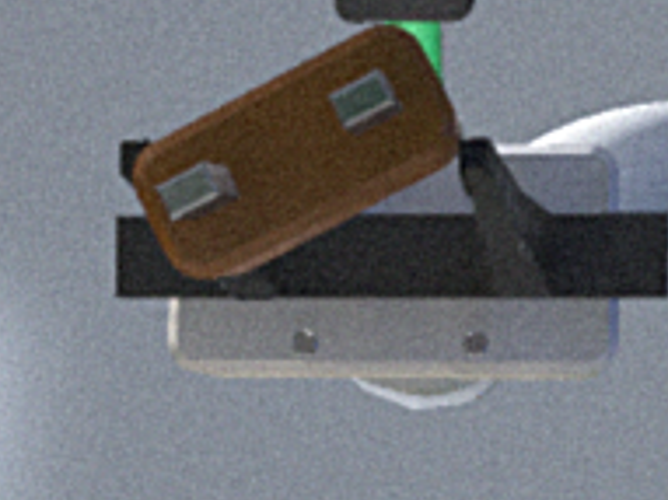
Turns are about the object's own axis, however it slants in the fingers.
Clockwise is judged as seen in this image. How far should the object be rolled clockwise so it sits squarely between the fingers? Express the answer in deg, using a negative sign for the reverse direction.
27.0
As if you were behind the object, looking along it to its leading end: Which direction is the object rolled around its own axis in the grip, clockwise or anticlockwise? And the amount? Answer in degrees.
clockwise, 27.0 deg
